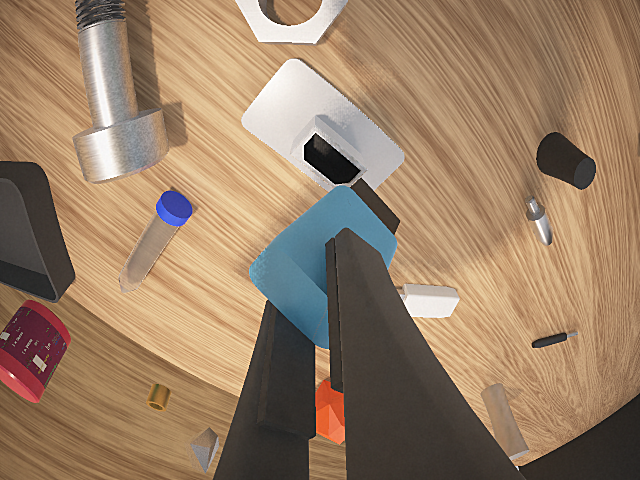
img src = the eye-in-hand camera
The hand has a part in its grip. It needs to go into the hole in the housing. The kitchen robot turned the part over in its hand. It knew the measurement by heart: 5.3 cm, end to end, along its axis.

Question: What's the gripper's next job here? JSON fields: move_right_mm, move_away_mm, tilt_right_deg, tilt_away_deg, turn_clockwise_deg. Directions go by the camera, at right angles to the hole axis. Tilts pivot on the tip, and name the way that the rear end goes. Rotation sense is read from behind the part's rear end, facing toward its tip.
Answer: {"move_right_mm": -10.2, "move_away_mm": -16.6, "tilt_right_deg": 22, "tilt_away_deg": 11, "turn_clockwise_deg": 0}
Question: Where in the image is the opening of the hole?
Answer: [329, 162]
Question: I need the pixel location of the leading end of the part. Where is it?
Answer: [371, 206]
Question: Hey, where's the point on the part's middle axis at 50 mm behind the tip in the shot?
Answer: [307, 294]
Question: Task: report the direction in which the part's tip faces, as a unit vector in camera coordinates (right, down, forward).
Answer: [0.40, -0.44, 0.81]
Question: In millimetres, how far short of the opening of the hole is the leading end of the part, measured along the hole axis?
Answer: 6.4 mm
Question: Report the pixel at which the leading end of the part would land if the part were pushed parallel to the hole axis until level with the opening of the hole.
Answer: [369, 198]
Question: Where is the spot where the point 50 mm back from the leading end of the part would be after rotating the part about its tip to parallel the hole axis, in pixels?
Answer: [407, 321]
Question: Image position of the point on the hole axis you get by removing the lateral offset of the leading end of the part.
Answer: [330, 168]
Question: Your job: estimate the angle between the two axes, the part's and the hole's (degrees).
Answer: 24°
